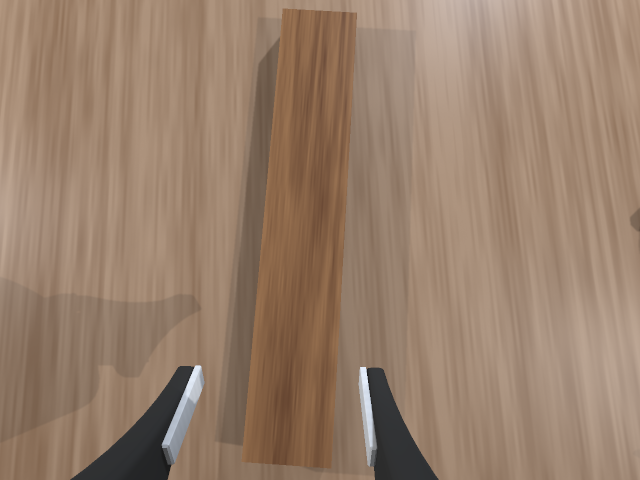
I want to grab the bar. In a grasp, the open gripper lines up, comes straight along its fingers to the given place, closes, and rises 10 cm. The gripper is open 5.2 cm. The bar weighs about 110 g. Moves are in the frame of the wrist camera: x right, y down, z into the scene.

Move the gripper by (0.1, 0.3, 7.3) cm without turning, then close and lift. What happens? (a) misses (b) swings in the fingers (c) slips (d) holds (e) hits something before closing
d

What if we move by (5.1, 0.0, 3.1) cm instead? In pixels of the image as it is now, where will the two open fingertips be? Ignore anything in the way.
(348, 345) and (471, 346)

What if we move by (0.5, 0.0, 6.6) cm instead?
(255, 324) and (354, 325)

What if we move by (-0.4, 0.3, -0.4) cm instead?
(188, 386) and (349, 387)

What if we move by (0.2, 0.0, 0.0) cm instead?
(210, 373) and (365, 374)
